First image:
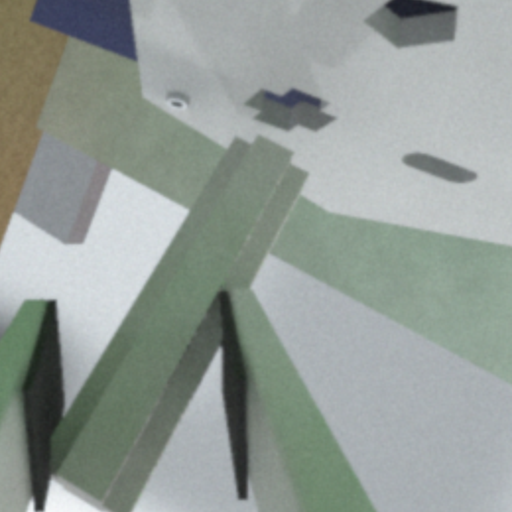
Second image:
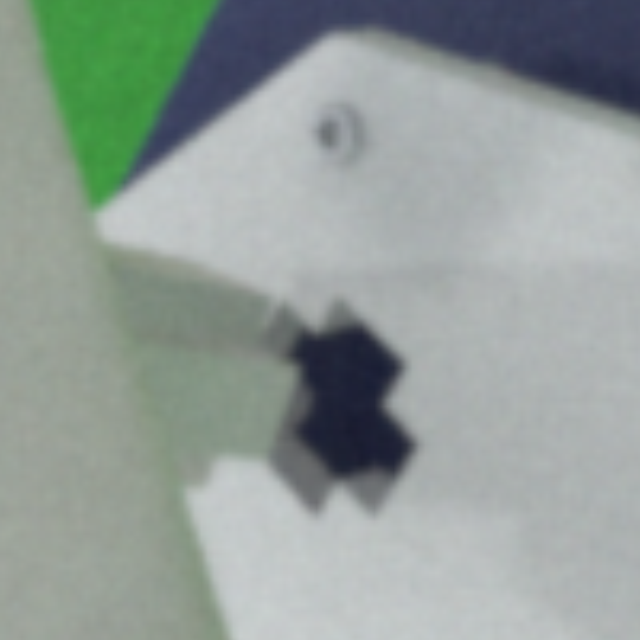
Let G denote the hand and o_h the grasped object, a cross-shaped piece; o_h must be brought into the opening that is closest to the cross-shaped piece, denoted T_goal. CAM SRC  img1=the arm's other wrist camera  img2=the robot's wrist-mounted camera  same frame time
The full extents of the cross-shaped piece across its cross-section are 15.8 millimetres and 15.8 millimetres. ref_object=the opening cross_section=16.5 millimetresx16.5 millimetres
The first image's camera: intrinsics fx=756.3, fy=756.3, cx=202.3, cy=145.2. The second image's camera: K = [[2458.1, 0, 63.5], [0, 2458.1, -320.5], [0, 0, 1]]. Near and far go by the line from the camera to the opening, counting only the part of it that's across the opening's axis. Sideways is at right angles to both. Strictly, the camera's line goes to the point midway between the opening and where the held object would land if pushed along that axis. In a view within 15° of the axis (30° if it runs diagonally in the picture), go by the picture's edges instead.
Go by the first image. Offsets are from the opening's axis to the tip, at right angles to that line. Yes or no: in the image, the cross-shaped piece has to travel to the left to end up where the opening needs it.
No

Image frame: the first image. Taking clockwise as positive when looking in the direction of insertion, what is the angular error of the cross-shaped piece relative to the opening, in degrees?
-20.4°

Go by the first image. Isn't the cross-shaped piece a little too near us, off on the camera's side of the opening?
No

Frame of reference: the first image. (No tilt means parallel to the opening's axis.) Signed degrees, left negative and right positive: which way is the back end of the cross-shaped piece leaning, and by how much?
-16.8°

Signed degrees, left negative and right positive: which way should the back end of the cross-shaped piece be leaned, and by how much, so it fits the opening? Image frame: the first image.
+16.8°

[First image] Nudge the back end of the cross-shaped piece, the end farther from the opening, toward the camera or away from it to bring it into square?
Away from it
